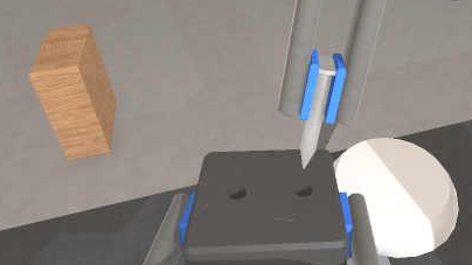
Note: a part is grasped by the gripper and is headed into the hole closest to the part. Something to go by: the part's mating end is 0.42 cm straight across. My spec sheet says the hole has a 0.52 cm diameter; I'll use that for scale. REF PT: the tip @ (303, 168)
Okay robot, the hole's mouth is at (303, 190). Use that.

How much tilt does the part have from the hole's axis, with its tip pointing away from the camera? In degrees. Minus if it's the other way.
-2

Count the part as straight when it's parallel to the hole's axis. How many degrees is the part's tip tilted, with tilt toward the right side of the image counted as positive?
-10°
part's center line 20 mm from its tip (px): (317, 104)
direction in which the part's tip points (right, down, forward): [-0.18, 0.92, 0.36]
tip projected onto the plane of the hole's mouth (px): (303, 191)
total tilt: 10°
